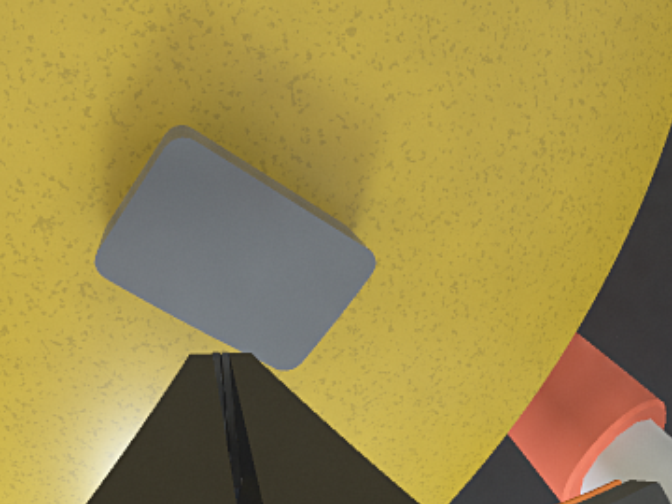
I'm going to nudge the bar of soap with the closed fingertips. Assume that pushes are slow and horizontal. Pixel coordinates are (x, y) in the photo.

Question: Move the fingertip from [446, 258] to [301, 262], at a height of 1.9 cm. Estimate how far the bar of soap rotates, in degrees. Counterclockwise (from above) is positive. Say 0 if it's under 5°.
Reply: 0
